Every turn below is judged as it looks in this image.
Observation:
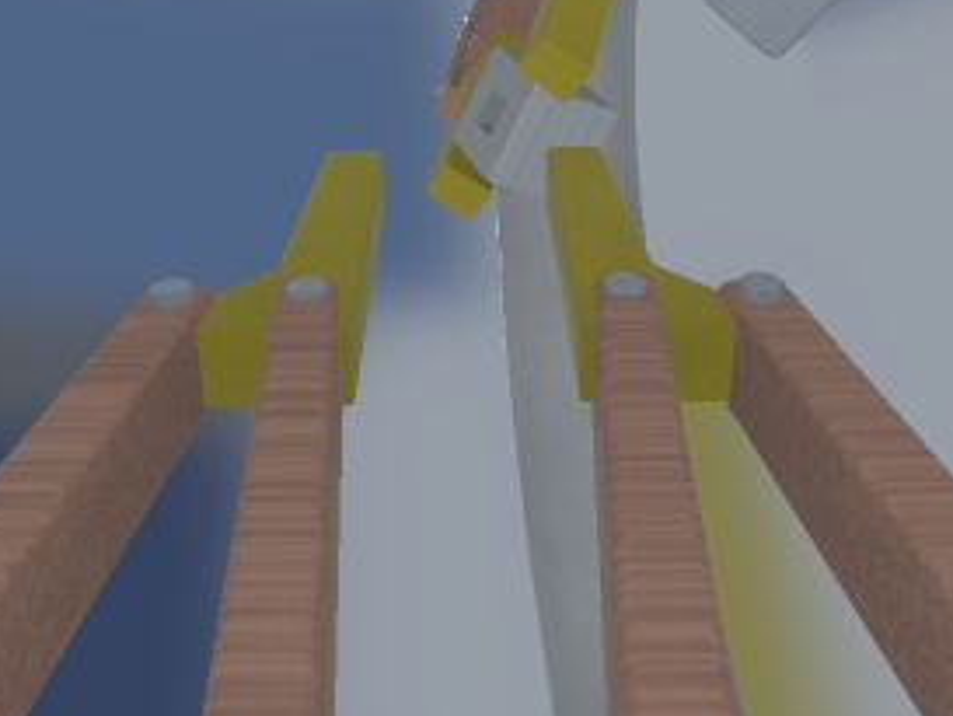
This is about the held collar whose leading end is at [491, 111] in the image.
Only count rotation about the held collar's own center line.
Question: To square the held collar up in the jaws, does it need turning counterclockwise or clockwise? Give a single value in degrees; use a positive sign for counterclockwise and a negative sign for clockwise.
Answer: -24.7
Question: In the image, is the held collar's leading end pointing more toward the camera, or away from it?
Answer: Toward
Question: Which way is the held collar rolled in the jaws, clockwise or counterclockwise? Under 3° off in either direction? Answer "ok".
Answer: Counterclockwise
